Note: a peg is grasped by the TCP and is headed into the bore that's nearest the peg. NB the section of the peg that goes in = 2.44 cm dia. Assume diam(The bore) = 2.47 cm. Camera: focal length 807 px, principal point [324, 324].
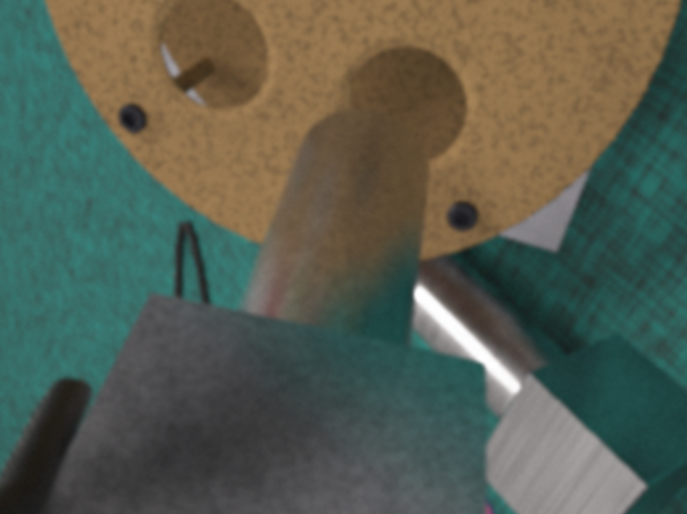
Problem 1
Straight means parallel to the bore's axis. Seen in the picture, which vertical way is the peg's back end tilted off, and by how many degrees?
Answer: Down, 6°
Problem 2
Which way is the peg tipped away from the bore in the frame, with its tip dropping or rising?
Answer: rising
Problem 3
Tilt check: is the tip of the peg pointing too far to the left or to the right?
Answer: left
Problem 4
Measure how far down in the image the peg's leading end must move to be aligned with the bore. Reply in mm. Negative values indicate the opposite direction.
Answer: -2.8
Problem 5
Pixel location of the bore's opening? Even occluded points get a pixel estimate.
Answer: [405, 109]
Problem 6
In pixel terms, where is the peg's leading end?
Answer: [361, 171]
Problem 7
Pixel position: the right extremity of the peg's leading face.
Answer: [429, 175]
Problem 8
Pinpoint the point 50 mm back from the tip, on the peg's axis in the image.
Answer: [317, 357]
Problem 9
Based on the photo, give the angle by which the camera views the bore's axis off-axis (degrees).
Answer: 22 deg
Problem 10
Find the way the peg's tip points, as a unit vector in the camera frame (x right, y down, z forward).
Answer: [0.15, -0.64, 0.75]
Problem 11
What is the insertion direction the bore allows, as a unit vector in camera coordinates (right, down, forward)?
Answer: [0.28, -0.54, 0.79]
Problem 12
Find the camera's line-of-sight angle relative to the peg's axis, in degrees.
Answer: 30 deg
